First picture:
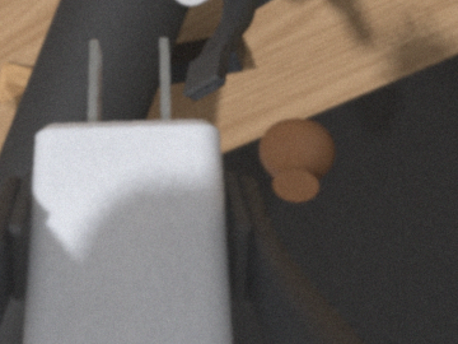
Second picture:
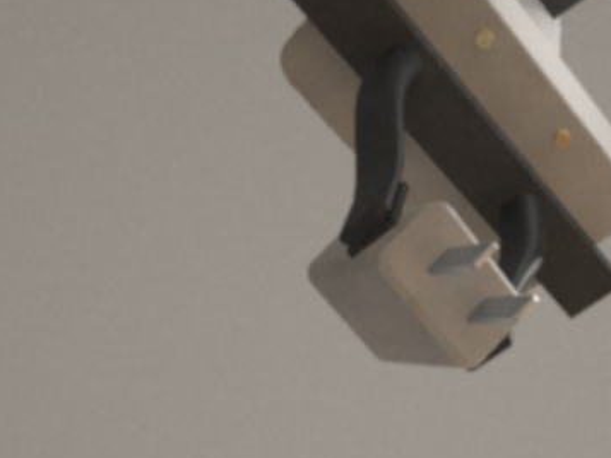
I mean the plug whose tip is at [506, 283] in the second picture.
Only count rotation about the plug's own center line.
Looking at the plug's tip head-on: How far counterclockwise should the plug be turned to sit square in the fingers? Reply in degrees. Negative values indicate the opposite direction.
4
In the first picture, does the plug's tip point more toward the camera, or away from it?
away
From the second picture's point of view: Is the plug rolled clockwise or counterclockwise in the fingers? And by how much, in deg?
4° clockwise
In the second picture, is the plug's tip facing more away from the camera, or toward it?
toward
